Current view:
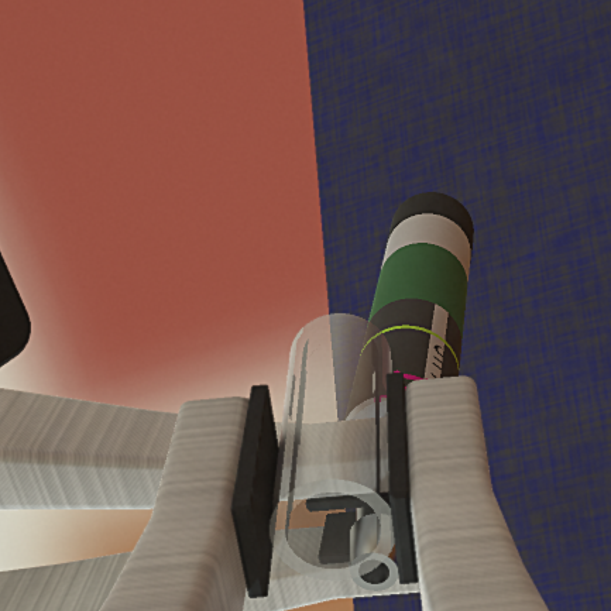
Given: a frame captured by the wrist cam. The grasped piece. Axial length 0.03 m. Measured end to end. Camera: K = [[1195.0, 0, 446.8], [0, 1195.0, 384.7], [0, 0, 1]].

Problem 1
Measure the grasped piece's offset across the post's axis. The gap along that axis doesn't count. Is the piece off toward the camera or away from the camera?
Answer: toward the camera
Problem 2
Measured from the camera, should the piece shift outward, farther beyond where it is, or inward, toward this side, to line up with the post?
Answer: Outward
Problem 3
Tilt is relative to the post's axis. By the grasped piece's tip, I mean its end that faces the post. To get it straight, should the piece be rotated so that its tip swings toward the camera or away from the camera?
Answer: Toward the camera
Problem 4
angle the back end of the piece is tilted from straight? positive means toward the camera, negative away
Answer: +2°
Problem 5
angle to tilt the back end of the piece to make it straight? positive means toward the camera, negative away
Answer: -2°
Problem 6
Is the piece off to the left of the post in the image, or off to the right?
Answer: It's off to the left.
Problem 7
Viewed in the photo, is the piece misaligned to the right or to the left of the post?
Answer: Left
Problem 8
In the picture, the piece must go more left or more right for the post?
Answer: More right
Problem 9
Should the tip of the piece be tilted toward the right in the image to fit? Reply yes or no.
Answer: yes
